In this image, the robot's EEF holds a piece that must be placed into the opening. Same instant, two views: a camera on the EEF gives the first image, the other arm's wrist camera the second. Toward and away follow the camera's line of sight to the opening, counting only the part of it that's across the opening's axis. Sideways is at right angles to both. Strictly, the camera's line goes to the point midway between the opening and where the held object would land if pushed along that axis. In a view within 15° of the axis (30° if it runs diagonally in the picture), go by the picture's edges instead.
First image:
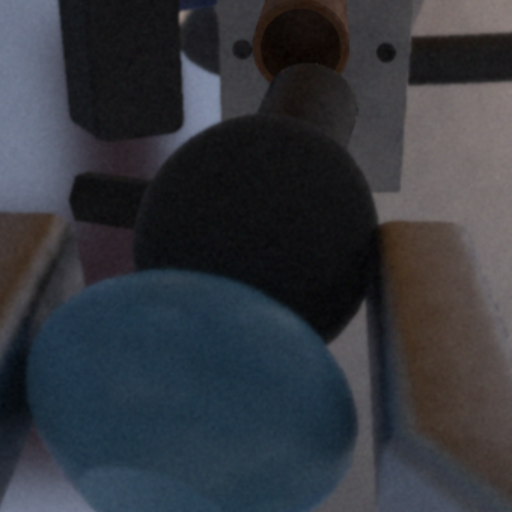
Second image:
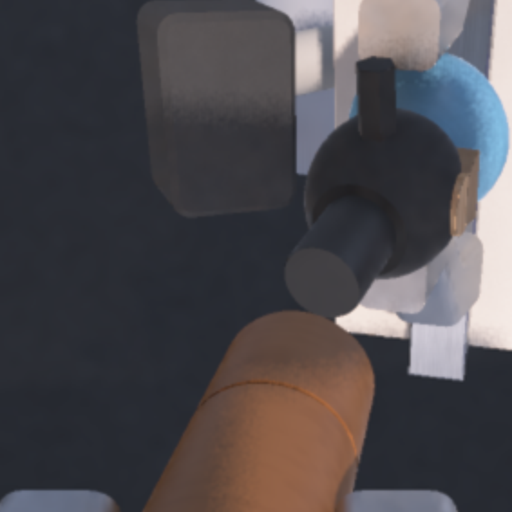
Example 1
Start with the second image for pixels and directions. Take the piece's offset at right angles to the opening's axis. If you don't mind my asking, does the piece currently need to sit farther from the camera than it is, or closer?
closer
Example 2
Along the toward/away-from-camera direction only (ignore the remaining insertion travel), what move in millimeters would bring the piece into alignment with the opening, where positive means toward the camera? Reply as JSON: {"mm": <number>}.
{"mm": 3.0}
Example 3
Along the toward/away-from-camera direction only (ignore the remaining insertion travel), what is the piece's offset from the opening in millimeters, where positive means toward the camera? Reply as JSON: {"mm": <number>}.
{"mm": -3.0}
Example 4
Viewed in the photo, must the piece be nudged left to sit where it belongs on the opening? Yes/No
No
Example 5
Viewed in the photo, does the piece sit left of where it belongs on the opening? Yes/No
Yes
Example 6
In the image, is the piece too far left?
Yes
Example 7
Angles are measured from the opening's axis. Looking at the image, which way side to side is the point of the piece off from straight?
Left
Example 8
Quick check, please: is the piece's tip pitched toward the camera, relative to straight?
No
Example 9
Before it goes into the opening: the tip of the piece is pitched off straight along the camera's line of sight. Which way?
Away from the lens
